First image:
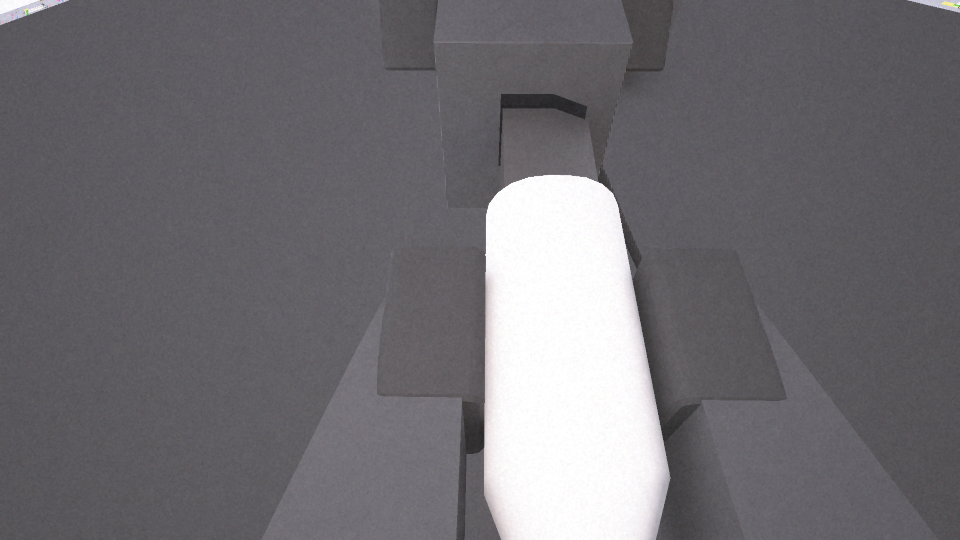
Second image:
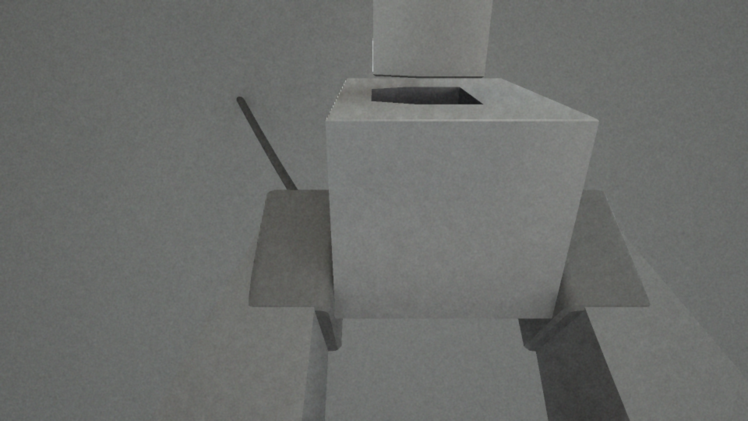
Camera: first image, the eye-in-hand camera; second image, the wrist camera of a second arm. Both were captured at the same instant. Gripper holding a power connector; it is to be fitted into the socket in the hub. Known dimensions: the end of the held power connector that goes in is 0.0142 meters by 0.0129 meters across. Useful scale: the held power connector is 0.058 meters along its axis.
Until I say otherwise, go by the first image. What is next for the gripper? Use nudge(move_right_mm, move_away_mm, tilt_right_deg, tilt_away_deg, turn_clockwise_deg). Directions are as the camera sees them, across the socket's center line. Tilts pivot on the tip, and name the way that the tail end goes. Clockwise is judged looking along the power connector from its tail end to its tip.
nudge(0.0, 0.0, 0, 0, 0)

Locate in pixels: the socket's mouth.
(540, 132)

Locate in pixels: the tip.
(541, 144)

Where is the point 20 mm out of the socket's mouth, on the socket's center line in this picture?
(548, 227)

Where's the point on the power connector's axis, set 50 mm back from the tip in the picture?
(569, 472)

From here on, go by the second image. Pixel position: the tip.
(421, 71)

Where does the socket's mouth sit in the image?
(420, 94)

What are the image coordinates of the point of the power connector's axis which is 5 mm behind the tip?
(423, 30)

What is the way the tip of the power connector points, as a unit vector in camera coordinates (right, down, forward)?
[0.00, 0.91, 0.42]

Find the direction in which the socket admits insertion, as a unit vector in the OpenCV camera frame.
[0.00, 0.91, 0.42]

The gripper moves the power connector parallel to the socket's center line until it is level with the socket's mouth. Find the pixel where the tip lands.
(420, 94)

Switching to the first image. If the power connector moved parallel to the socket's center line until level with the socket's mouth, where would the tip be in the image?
(540, 132)

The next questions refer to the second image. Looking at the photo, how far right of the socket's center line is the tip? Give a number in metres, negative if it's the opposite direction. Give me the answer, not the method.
0.0000
